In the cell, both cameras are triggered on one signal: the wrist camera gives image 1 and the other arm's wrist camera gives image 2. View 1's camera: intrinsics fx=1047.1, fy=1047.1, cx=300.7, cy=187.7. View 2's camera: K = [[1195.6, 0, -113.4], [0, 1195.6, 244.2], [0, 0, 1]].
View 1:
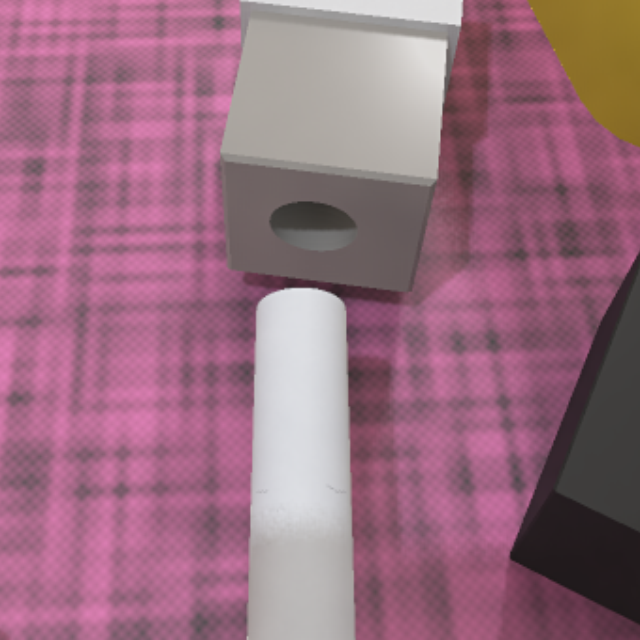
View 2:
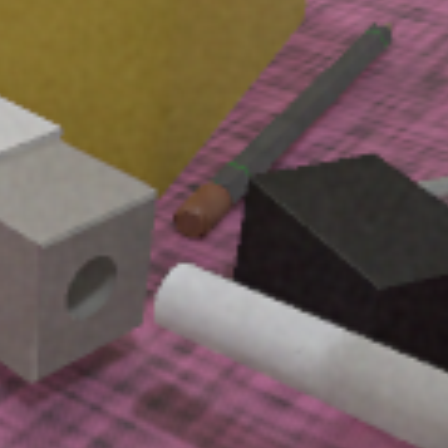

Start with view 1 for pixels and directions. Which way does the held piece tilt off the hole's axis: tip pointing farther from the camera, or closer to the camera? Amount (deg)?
farther, 2 deg
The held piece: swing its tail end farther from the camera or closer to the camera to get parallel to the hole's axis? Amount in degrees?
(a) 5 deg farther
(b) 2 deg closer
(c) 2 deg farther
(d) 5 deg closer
c
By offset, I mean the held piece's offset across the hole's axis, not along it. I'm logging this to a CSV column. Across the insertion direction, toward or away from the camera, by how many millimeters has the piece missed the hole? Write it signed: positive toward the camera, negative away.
7.0
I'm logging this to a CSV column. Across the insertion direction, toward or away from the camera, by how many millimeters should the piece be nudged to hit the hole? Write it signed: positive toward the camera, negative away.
-7.0
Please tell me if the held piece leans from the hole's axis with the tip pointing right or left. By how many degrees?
left, 7 deg
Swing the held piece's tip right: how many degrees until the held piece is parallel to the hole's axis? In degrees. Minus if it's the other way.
7
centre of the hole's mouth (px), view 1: [313, 226]
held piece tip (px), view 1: [301, 310]
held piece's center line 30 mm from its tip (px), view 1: [301, 588]
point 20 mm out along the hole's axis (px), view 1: [291, 372]
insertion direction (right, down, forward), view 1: [0.13, -0.81, 0.57]
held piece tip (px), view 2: [173, 294]
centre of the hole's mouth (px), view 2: [91, 287]
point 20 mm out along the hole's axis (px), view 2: [189, 347]
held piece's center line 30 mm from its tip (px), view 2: [369, 381]
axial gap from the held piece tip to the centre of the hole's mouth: 15.7 mm
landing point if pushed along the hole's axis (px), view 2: [96, 249]
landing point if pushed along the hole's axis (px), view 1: [318, 195]
